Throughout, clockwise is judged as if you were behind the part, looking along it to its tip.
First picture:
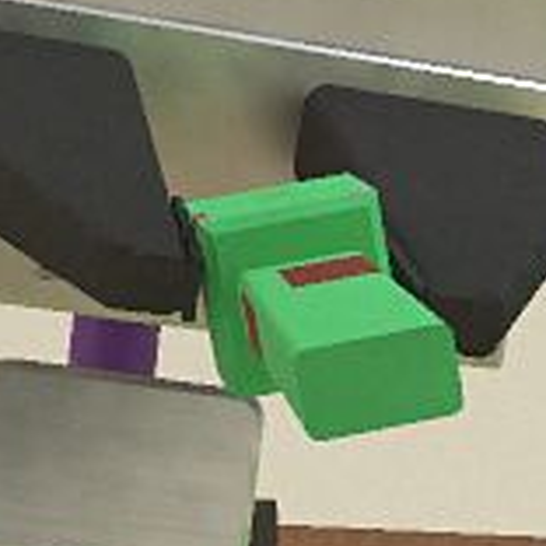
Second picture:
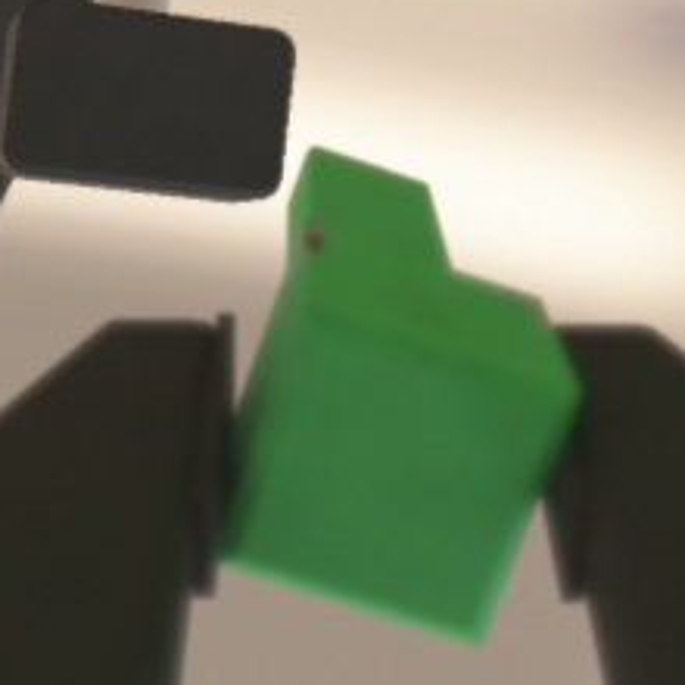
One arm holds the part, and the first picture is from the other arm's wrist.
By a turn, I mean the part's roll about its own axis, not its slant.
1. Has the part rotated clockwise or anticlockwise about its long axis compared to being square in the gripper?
clockwise
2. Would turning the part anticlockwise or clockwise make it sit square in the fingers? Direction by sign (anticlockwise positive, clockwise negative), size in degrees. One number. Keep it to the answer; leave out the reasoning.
18.7
